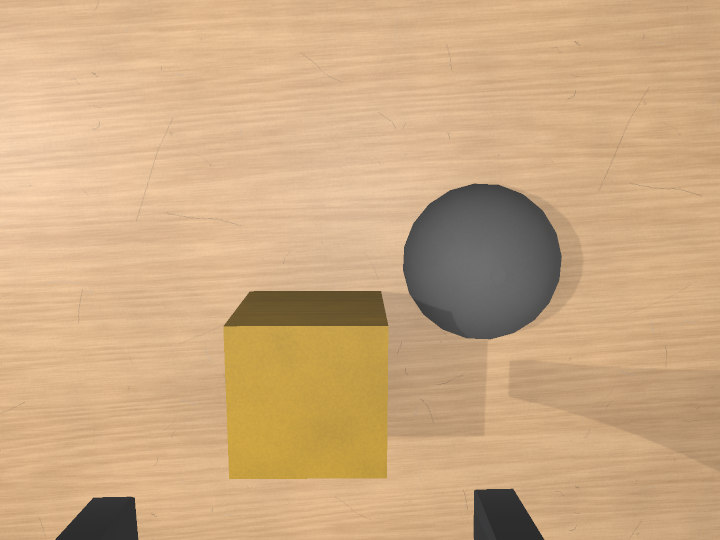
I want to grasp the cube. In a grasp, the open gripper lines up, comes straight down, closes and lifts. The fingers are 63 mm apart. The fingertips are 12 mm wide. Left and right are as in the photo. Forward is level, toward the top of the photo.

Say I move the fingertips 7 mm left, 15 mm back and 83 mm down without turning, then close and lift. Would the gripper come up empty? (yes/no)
no
